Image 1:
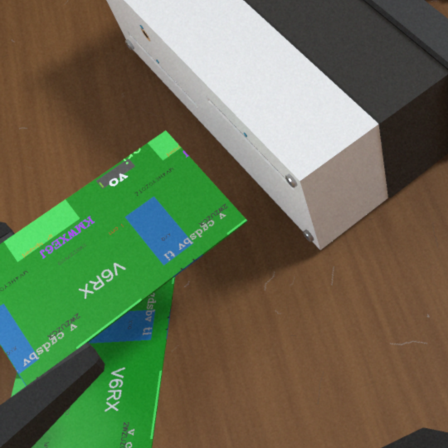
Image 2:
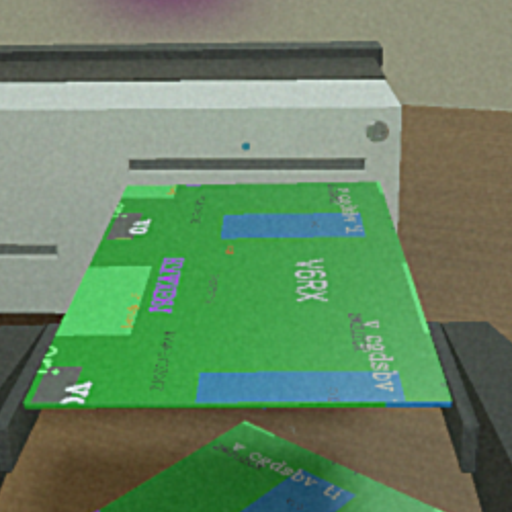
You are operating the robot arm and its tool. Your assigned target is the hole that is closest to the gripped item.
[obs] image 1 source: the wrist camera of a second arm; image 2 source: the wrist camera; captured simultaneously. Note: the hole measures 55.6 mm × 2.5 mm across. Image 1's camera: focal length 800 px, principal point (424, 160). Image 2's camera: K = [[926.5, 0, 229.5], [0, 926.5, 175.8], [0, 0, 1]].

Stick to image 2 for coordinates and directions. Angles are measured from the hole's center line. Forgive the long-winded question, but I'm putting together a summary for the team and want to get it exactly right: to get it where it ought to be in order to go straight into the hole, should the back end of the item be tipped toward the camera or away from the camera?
Toward

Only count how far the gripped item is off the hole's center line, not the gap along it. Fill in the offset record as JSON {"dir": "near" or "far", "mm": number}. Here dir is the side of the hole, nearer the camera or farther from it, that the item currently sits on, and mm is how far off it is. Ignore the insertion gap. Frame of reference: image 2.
{"dir": "near", "mm": 1.5}

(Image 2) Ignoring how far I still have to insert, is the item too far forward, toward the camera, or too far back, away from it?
It's too far forward.

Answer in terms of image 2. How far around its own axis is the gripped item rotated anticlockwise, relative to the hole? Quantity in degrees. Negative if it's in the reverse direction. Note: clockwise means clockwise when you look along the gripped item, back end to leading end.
1
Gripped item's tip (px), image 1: (205, 174)
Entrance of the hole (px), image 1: (248, 141)
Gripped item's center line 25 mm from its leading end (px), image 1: (147, 216)
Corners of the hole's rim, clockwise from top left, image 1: (206, 97), (291, 185), (293, 189), (208, 101)
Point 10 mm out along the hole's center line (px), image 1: (226, 156)
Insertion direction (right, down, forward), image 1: [0.74, -0.57, 0.35]
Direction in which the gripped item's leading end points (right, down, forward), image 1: [0.74, -0.59, 0.32]
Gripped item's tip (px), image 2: (252, 185)
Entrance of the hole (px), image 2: (246, 165)
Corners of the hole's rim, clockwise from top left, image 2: (128, 160), (365, 159), (365, 170), (129, 171)
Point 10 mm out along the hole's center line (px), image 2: (244, 177)
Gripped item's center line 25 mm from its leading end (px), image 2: (249, 228)
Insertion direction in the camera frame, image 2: [0.05, -0.28, 0.96]
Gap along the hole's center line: 20.4 mm
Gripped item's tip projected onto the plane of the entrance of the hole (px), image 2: (254, 160)
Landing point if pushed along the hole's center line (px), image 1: (250, 142)

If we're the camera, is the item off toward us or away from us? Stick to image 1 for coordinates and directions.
toward us
